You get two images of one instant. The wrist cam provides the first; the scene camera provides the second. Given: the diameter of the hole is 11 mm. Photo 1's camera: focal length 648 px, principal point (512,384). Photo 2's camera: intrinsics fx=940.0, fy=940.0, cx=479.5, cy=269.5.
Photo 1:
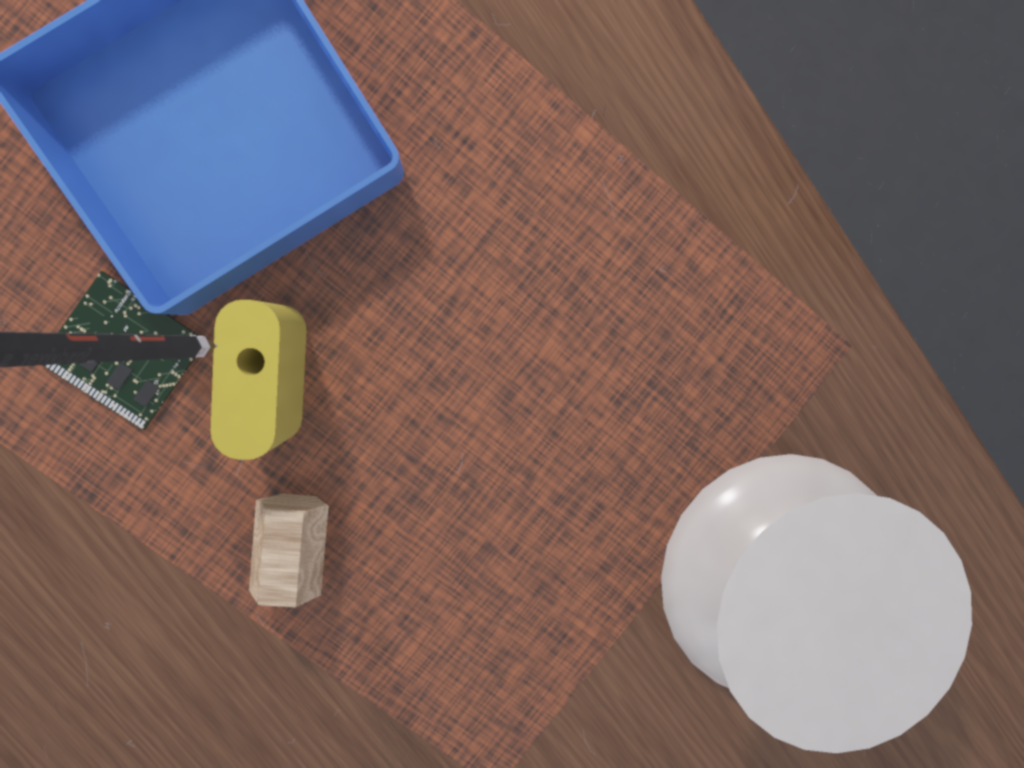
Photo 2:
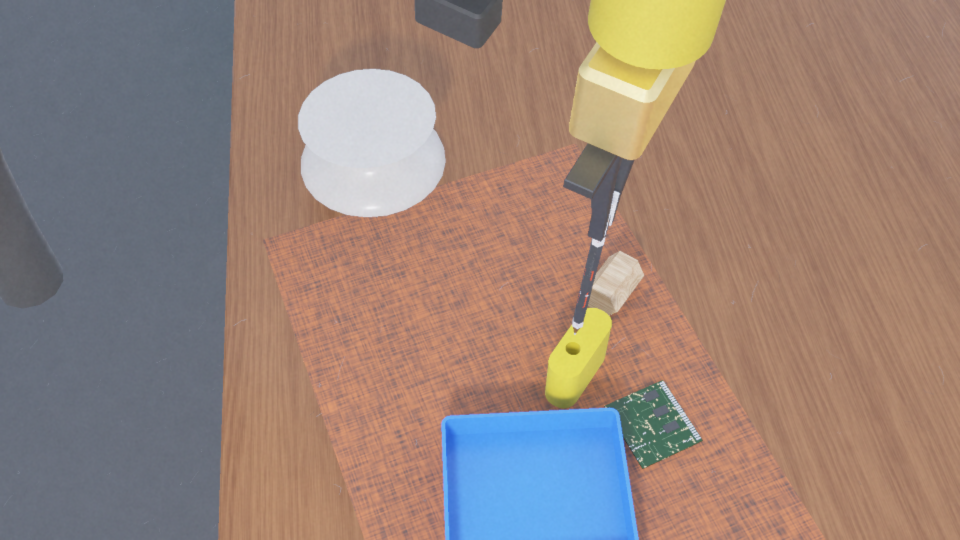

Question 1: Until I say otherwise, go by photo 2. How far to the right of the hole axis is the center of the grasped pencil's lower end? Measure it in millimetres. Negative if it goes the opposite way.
-0.3
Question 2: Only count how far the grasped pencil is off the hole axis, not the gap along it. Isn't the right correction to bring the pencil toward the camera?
No
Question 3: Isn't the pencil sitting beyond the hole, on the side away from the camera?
No
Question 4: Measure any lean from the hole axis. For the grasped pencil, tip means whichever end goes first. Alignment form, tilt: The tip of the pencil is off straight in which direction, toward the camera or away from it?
The tip is off straight by 1.7° away from the camera.
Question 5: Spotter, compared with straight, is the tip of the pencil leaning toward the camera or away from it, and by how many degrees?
Away from the camera, 1.7°
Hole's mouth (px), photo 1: (250,361)
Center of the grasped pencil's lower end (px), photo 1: (216,345)
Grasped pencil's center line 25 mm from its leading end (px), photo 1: (183,346)
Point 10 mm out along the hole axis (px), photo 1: (242,362)
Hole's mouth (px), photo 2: (572,348)
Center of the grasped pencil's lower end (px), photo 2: (574,334)
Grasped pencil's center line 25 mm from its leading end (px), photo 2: (579,315)
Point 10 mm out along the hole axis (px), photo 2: (574,341)
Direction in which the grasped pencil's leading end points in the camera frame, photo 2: [-0.04, 0.55, 0.84]
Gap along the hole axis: 30.8 mm
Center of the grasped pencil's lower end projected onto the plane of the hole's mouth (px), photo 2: (571,357)
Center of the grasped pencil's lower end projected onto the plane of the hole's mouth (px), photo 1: (244,344)
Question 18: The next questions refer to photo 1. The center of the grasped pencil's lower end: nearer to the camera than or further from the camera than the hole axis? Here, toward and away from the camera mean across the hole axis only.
Further
